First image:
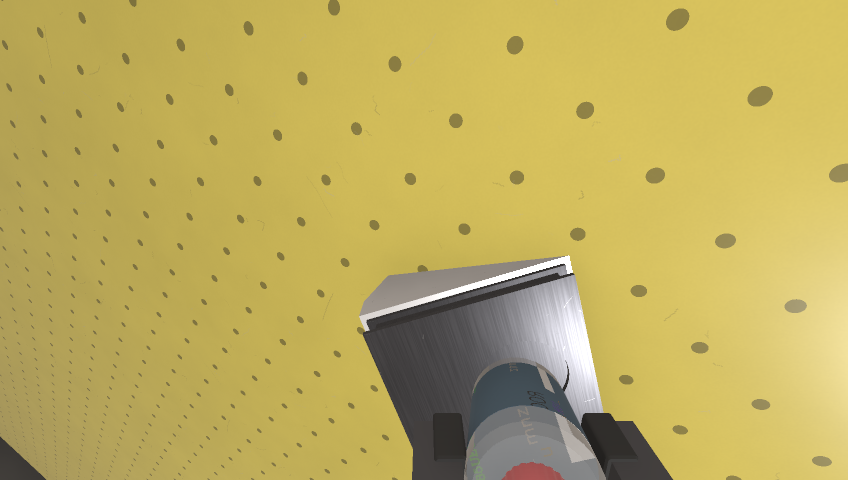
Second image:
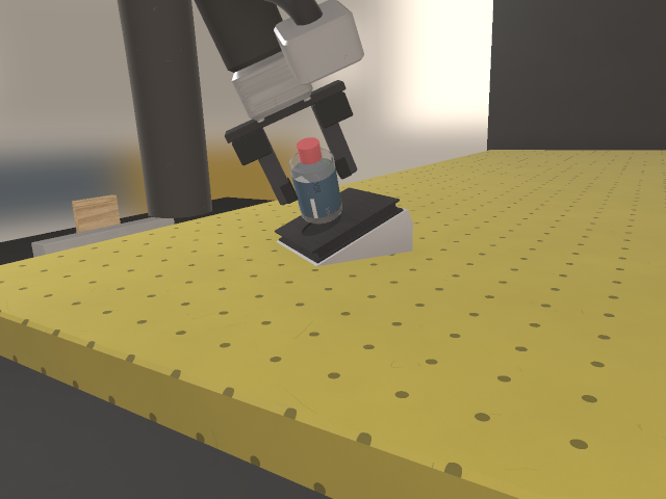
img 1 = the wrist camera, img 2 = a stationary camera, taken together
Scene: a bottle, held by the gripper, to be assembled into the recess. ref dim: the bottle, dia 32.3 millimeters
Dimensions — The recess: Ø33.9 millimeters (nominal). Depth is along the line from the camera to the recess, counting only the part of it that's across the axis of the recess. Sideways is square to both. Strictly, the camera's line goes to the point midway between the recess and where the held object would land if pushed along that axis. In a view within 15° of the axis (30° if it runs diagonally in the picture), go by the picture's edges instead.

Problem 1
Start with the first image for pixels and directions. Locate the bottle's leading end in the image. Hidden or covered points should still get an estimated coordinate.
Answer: [517, 400]
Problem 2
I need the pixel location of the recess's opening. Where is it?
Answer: [524, 379]
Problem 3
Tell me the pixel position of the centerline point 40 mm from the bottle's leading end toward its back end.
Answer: [530, 473]
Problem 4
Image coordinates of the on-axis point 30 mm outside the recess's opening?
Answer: [551, 450]
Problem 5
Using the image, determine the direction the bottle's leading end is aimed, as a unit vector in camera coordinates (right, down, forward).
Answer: [0.18, 0.01, 0.98]
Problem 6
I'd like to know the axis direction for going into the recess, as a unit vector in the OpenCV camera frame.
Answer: [0.00, -0.31, 0.95]
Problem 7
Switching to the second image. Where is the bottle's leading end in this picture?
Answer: [322, 212]
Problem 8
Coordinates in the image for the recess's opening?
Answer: [321, 224]
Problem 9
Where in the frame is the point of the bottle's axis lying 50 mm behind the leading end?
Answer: [310, 156]
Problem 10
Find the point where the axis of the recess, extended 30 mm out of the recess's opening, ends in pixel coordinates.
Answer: [305, 190]
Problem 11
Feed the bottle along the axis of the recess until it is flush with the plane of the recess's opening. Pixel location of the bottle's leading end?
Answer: [326, 221]
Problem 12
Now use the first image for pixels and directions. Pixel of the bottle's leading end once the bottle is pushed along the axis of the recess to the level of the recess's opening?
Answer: [512, 384]
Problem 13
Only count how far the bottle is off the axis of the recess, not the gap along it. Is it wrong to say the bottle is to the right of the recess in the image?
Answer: Yes
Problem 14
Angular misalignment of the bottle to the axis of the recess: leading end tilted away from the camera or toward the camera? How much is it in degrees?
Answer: Away, 21 degrees
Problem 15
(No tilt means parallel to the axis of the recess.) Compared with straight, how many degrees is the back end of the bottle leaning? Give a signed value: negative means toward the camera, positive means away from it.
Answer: -21°
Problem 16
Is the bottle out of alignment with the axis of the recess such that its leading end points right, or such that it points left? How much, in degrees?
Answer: Right, 3 degrees
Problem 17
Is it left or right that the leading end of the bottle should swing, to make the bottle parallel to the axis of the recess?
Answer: Left
